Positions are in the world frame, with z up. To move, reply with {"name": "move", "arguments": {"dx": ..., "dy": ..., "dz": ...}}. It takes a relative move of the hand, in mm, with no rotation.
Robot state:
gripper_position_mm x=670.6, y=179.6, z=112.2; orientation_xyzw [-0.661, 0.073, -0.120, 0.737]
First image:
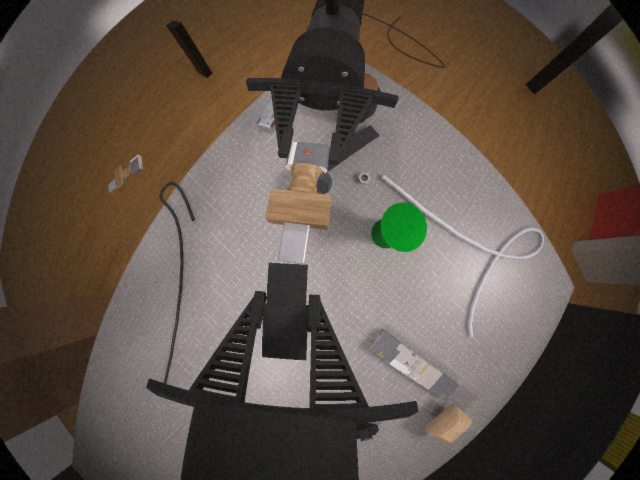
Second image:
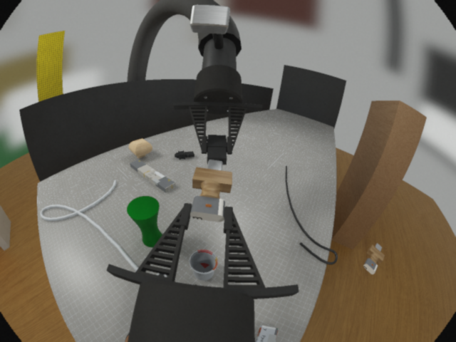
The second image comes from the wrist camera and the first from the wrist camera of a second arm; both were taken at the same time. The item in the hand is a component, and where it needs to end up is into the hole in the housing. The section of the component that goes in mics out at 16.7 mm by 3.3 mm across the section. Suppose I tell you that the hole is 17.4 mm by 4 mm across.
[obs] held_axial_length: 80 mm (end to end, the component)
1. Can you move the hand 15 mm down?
{"name": "move", "arguments": {"dx": 0.0, "dy": 0.0, "dz": -15.0}}
